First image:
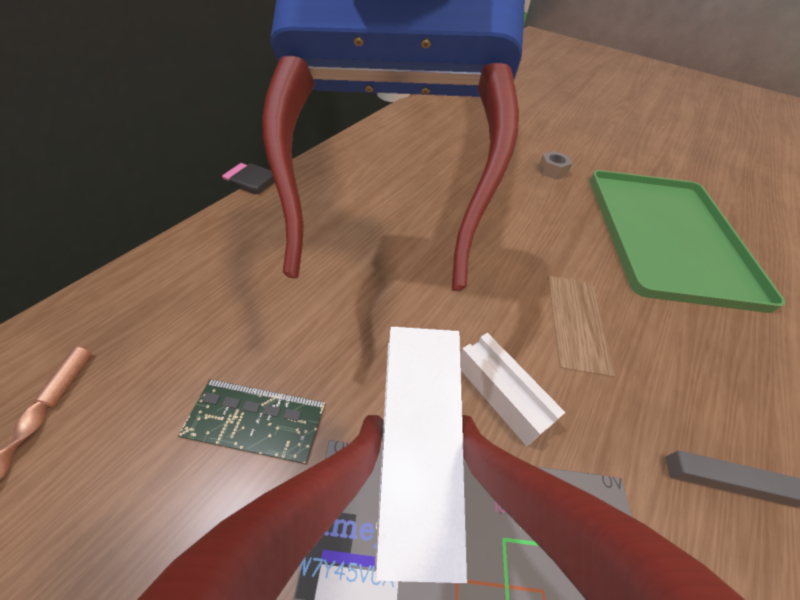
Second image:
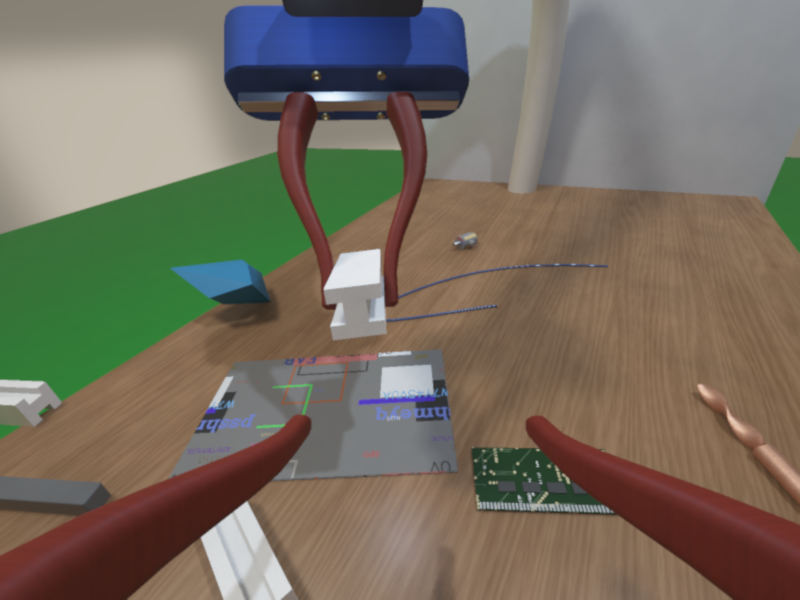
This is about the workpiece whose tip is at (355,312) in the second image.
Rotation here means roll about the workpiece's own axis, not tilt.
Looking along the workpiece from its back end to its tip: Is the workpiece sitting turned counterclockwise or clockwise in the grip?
Clockwise

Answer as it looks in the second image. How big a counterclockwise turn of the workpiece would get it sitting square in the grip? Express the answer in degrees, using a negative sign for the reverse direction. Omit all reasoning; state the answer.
-5

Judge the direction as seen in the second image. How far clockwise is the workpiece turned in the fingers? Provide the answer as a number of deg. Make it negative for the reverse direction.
-5
